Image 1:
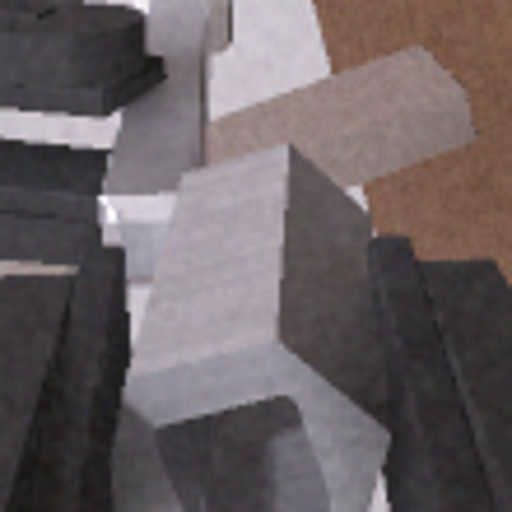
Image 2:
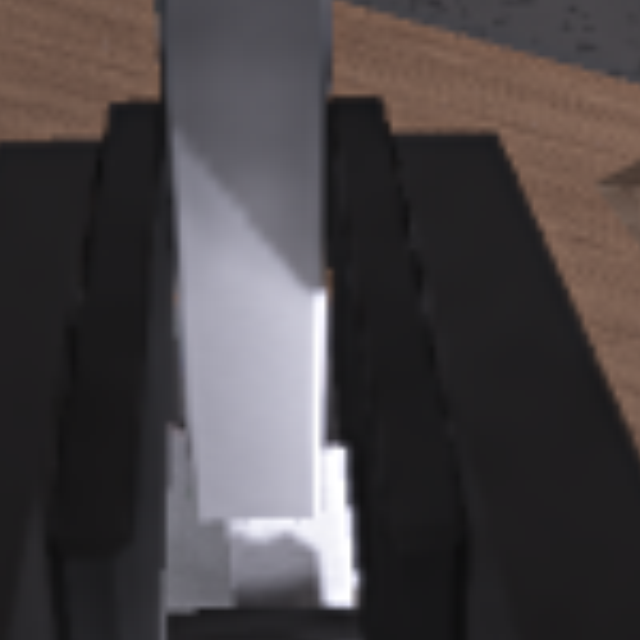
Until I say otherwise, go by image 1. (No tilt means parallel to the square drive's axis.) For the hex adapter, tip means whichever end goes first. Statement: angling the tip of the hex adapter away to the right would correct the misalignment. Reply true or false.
false
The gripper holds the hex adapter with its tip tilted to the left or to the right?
The tip is tilted to the right.
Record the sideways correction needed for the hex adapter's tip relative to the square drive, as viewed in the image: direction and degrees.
Left, 4°
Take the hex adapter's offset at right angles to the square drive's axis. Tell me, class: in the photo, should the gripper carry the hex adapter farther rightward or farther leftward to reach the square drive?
It should carry it farther leftward.
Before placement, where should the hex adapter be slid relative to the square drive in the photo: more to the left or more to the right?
It should be slid more to the left.
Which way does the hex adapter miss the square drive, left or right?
right
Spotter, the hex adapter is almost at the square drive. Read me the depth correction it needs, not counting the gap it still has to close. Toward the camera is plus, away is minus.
-0.9 mm
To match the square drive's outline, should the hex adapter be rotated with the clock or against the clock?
with
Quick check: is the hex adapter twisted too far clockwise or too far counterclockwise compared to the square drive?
counterclockwise
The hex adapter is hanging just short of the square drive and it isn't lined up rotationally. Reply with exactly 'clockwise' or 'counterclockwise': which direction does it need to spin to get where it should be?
clockwise
